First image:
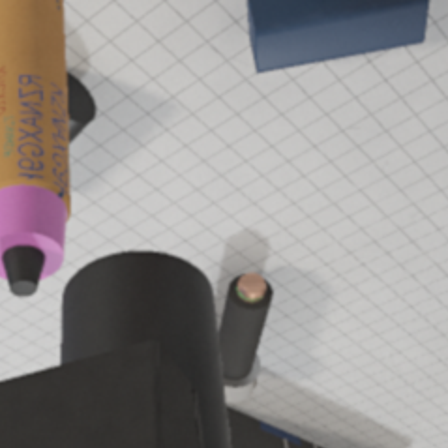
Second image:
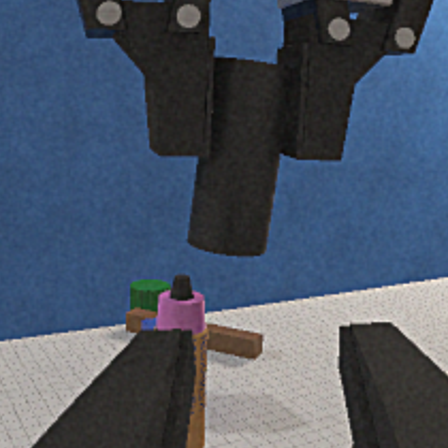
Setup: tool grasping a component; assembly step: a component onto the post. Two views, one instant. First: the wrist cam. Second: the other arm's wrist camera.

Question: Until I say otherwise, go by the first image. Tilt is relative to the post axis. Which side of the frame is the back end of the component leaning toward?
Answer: Left
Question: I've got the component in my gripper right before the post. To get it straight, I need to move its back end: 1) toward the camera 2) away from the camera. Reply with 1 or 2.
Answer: 2
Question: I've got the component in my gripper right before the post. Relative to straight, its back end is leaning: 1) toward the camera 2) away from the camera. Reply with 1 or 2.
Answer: 1
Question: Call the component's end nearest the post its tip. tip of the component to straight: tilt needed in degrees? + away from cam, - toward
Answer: -5°
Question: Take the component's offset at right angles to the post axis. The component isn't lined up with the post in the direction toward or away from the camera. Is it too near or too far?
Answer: Too near
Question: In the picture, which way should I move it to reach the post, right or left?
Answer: left
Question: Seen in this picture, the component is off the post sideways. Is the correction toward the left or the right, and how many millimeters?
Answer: Toward the left, 14.2 mm
